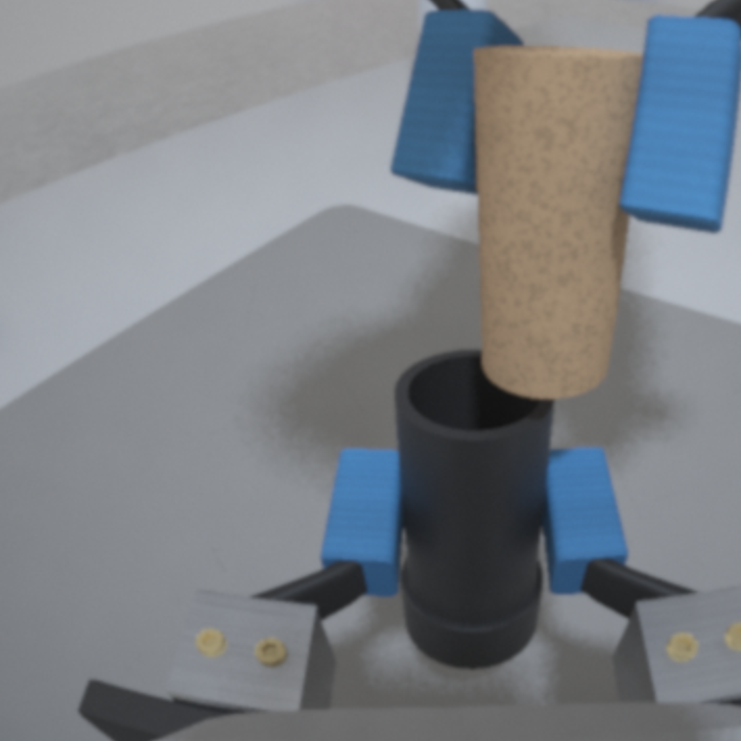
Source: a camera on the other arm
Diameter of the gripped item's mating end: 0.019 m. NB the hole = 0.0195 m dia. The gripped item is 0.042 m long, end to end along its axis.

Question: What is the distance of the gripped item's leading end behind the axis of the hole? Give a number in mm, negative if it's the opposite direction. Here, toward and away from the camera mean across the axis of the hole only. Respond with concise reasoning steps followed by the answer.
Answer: Tip at (545, 362), hole at (474, 390)
Gap along the axis ≈ 6.1 mm
Pushed straight in, it lands at (542, 398)
Its miss has a component of 6.0 px toward the viewer
Scale that way ≈ 3.9 px/mm
Offset = 6.0 / 3.9 = 1.5 mm
So: -1.5
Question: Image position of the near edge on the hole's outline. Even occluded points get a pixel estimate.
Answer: (469, 430)
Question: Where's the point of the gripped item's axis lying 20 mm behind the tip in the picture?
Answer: (553, 227)
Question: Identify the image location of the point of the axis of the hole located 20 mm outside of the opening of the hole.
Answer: (475, 265)
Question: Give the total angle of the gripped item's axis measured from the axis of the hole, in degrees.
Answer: 0
